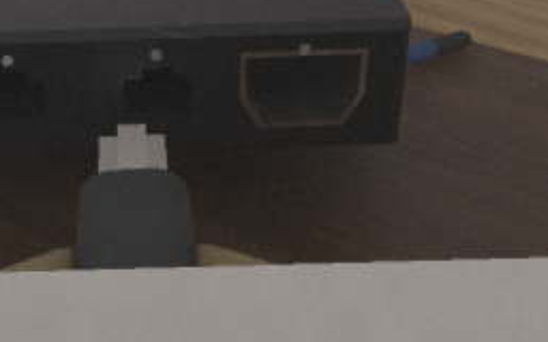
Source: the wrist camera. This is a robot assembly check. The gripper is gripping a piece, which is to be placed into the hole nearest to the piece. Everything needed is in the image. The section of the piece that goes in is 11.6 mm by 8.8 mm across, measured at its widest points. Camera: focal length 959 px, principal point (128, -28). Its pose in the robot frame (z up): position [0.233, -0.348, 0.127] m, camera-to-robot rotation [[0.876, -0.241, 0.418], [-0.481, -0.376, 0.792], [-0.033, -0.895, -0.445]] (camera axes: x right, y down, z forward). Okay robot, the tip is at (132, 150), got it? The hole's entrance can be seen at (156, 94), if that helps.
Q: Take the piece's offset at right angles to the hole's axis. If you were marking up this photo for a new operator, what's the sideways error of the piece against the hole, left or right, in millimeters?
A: Left, 4.9 mm

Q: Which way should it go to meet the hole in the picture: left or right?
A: Right

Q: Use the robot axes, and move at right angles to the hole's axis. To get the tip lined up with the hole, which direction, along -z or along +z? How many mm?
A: 7.5 mm +z

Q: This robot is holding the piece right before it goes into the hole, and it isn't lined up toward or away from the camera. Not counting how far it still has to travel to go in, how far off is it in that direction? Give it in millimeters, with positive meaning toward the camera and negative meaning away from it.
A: -7.5 mm

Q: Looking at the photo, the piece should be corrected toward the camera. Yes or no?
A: Yes

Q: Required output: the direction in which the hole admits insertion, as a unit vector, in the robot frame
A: [0.47, 0.88, 0.00]

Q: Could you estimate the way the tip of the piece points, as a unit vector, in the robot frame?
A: [0.47, 0.88, -0.11]

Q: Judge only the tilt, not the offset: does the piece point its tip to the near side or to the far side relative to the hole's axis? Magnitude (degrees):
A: 6.4° to the far side

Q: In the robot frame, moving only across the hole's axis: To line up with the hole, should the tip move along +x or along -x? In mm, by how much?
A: 4.2 mm +x

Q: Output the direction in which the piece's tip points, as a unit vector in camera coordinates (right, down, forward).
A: [-0.01, -0.34, 0.94]

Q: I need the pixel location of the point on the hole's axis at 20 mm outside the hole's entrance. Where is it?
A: (161, 161)

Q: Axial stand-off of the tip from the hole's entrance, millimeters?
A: 6.9 mm

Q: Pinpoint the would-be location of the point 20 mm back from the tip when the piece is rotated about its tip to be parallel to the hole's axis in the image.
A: (134, 225)

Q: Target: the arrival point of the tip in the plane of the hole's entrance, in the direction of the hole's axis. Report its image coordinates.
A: (132, 128)
